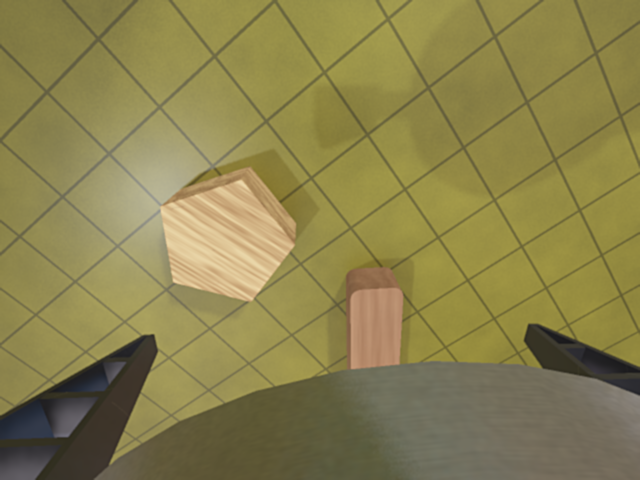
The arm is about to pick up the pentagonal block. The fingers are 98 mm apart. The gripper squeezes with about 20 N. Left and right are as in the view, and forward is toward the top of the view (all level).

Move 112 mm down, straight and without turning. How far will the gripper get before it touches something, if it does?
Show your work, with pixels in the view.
Path of the gripper's tip: (344, 337) to (322, 205)
Height above the table: 109 mm to -3 mm
After 81 mm, a finger hits the pentagonal block at (219, 223).
Answer: About 81 mm

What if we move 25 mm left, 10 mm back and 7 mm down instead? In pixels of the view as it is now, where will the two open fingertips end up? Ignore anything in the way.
(83, 357) and (422, 347)

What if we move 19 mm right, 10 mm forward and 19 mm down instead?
(239, 272) and (560, 265)
